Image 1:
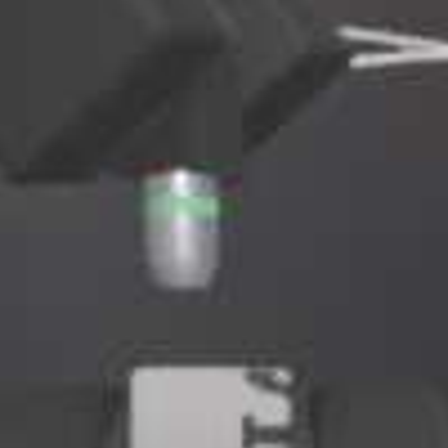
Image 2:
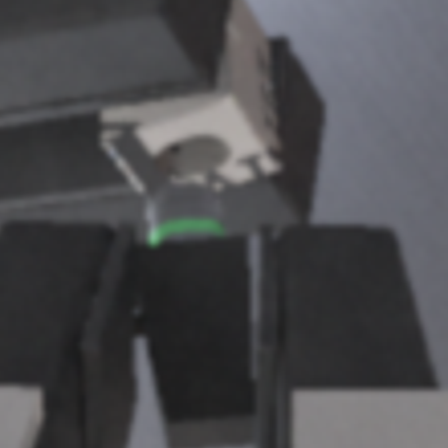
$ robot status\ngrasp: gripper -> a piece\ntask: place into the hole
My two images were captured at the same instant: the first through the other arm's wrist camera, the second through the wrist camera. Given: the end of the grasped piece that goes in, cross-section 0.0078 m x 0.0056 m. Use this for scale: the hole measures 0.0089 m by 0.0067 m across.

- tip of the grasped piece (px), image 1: (182, 288)
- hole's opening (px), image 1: (214, 368)
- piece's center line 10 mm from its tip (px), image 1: (180, 177)
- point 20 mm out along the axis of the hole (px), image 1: (213, 147)
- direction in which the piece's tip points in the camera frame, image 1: [0.01, 1.00, 0.02]
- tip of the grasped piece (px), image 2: (182, 192)
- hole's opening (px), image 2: (193, 156)
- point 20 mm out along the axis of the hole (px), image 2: (202, 298)
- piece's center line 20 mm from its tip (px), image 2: (200, 337)
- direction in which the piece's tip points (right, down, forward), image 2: [-0.15, -0.78, 0.61]
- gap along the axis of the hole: 7 mm
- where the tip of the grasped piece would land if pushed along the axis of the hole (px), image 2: (179, 142)
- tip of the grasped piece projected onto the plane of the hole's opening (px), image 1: (182, 368)
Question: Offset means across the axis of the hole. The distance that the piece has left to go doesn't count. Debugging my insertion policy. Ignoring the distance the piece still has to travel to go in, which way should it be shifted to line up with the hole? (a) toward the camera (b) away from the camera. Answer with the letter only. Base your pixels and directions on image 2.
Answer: b
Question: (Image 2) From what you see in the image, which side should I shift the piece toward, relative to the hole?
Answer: The right
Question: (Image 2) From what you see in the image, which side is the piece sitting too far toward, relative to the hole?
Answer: The left
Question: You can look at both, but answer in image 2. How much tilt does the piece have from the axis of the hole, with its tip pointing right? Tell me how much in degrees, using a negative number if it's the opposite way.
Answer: -3
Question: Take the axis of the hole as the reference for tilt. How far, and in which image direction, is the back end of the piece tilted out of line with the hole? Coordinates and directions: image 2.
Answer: 3° to the right
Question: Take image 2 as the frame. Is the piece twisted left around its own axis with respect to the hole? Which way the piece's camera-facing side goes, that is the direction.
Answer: no
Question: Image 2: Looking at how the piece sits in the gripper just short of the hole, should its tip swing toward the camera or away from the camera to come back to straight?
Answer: Its tip should swing 2° toward the camera.
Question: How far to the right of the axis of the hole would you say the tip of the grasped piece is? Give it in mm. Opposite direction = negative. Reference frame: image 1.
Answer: -3
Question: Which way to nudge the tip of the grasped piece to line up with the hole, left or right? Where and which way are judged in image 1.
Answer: right
